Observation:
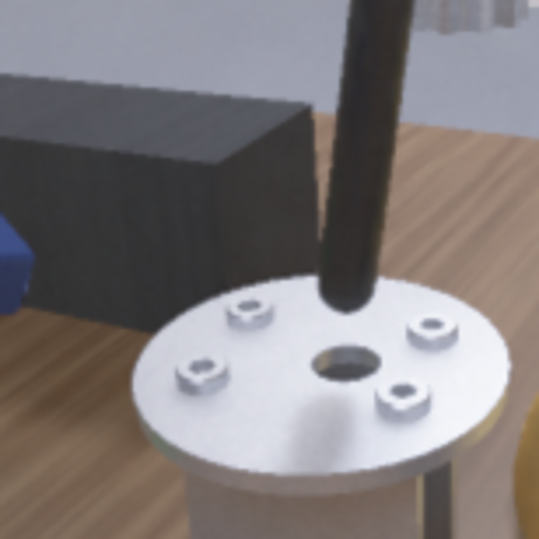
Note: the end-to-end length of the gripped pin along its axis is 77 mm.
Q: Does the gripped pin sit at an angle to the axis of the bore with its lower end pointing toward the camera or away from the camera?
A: Toward

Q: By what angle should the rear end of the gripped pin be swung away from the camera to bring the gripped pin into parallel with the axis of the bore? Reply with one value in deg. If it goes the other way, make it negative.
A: -3

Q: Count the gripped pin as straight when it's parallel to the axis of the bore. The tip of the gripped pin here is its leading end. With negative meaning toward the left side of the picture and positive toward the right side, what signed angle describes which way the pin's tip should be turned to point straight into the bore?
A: +9°

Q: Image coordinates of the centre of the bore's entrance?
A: [346, 363]

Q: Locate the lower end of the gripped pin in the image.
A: [343, 310]

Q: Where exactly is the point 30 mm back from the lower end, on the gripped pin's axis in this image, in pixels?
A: [377, 40]

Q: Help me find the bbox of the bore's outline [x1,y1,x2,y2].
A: [310, 344, 382, 382]

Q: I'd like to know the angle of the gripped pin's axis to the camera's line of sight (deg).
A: 65°

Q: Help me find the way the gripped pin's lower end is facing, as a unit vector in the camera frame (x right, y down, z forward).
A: [-0.12, 0.94, 0.31]

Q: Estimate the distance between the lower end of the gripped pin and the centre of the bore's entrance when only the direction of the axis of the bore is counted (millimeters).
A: 7.3 mm

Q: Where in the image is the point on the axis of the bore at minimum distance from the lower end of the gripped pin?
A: [343, 305]

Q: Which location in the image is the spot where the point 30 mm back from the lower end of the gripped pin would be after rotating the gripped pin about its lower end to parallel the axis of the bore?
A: [329, 41]

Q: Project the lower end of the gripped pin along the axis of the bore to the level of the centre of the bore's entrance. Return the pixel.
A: [346, 368]
